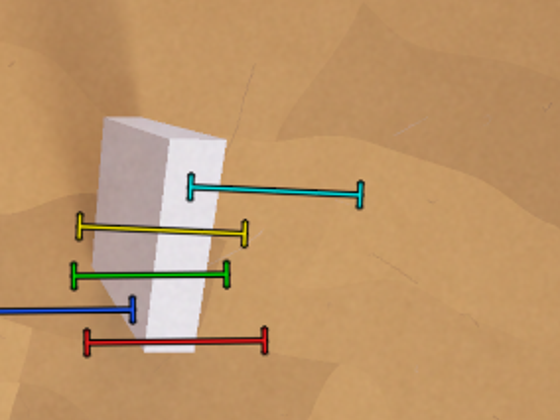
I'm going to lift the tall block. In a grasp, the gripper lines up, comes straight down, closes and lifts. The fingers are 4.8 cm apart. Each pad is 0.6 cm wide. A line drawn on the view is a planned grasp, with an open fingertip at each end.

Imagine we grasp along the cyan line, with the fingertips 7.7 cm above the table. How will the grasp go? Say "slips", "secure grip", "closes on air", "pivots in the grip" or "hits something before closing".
hits something before closing
